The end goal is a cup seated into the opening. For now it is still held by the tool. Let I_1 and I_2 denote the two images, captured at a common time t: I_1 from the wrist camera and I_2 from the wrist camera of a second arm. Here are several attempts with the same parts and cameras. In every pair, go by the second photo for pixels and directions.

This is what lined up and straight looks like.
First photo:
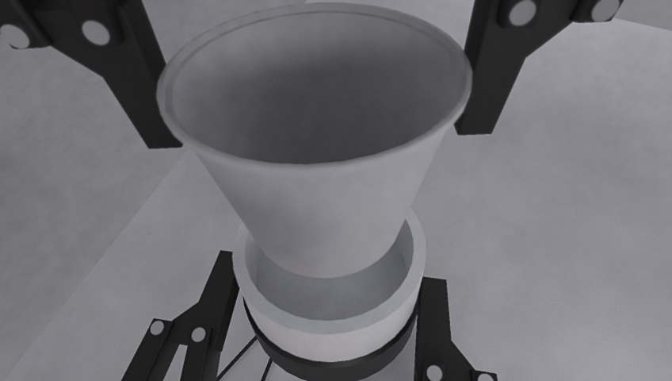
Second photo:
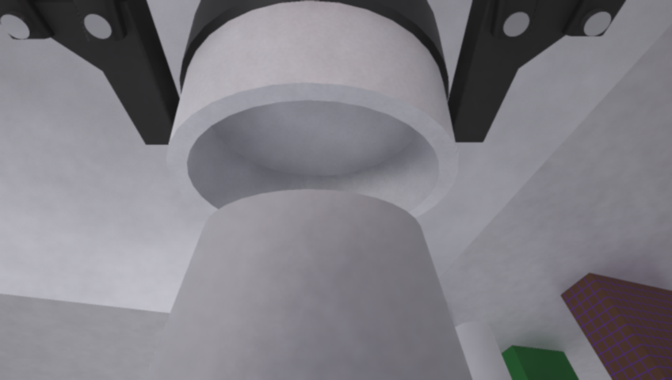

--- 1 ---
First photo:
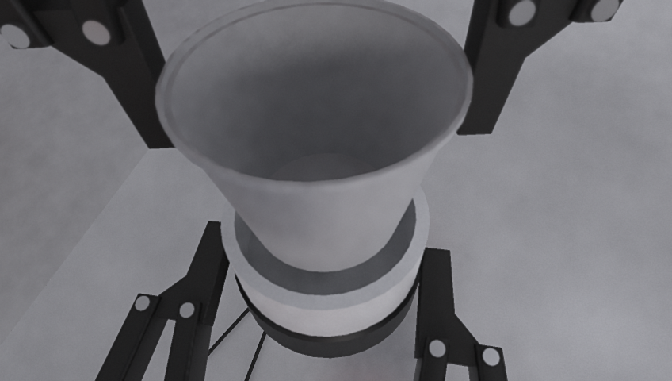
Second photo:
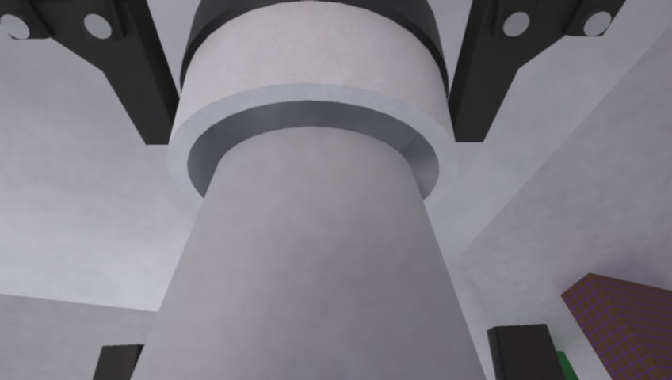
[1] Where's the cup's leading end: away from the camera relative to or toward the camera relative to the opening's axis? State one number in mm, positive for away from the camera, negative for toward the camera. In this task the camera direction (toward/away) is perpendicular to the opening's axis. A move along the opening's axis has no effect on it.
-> 1
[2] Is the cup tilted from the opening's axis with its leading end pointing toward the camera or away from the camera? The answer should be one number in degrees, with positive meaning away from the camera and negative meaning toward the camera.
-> 0
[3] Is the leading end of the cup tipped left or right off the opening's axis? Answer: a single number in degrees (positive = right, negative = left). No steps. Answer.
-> 0
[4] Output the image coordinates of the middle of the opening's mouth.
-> (315, 185)
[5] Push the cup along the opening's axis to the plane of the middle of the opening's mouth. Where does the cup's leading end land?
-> (315, 188)

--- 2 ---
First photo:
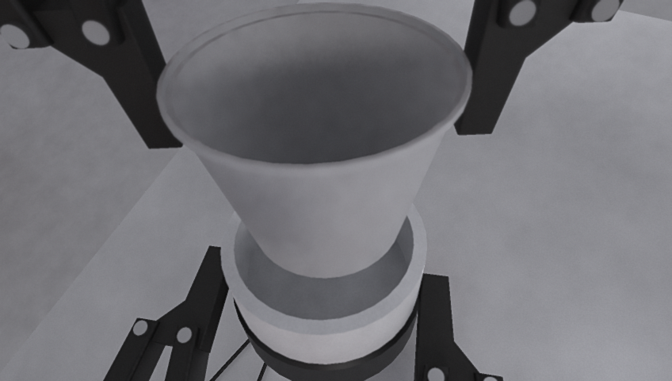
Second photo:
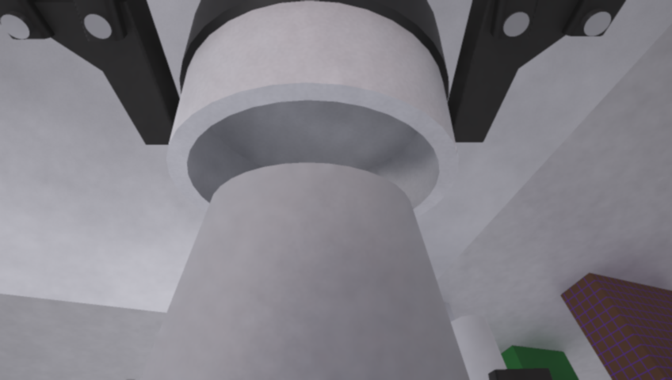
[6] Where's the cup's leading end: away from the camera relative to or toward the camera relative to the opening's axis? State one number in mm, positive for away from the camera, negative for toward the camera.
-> 4
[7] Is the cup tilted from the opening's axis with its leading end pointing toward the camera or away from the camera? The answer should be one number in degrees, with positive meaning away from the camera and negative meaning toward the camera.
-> 0
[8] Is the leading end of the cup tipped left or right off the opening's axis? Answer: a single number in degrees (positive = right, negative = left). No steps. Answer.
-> 0
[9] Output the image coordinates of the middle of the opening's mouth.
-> (315, 185)
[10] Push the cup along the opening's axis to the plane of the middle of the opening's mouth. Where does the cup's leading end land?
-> (312, 192)

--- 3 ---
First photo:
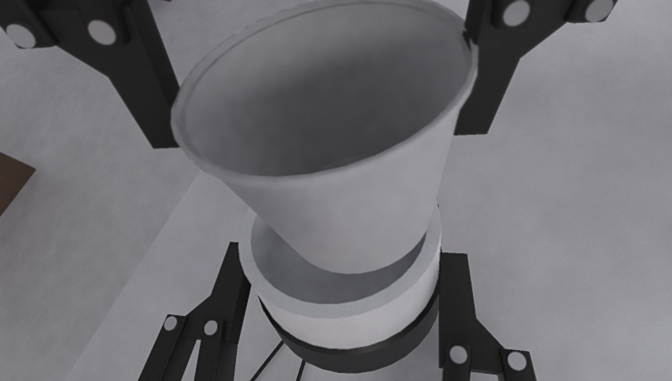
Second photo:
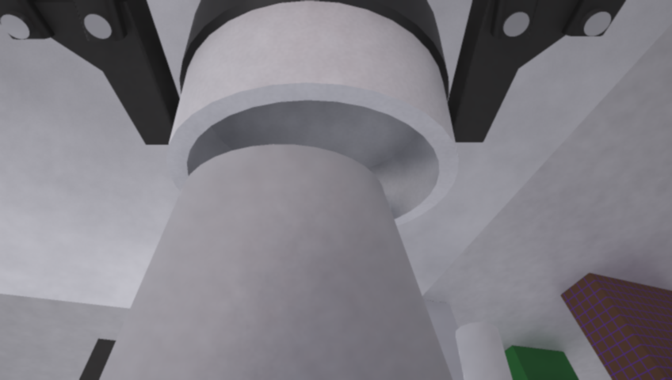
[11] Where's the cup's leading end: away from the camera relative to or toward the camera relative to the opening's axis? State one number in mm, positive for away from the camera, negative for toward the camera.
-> 3
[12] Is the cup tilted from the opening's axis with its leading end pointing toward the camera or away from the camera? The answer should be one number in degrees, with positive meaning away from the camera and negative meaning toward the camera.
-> 3
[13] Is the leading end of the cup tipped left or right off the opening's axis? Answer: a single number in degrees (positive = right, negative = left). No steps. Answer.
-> -2
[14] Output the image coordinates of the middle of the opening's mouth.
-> (315, 185)
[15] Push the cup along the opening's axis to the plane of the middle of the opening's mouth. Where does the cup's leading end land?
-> (287, 190)
